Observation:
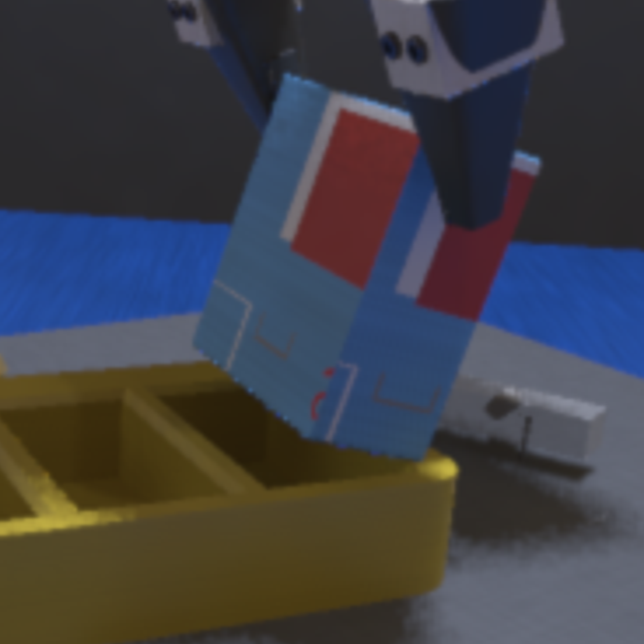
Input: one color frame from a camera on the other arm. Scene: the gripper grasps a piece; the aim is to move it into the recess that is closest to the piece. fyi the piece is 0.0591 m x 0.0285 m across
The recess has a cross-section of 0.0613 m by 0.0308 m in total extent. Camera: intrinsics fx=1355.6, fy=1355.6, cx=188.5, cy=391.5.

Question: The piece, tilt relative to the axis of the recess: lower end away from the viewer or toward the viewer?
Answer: toward
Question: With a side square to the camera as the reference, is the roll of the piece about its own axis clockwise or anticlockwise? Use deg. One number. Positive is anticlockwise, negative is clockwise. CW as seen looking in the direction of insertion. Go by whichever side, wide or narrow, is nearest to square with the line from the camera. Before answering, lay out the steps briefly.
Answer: Across its lower end, its midline runs from (246, 388) to (349, 412)
Square to the camera, that would run from (240, 379) to (358, 422)
So it's rolled about 33° anticlockwise
So: +33
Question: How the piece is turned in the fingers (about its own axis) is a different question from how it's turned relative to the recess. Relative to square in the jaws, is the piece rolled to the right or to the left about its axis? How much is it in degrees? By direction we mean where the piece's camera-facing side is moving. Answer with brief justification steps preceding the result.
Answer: Across its lower end, its midline runs from (246, 388) to (349, 412)
Square in the fingers, that would run from (246, 388) to (349, 412)
So it's rolled about 0°
So: 0°
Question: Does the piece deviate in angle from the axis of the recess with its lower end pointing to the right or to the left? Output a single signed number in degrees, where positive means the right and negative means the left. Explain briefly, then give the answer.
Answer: Lower end at (299, 400)
50 mm back along its center line: (379, 184)
If it were straight, that would be at (317, 174)
The difference has a component of 63.3 px to the right
At about 4.78 px/mm, that's 63.3 / 4.78 = 13.2 mm
Its rear end leans asin(13.2 / 50) = 15° that way, so its lower end points to the left
So: -15
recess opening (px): (271, 425)
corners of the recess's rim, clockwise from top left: (153, 388), (271, 378), (405, 468), (271, 484)
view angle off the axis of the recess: 70°
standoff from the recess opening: 5.1 mm
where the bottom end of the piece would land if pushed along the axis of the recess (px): (297, 422)
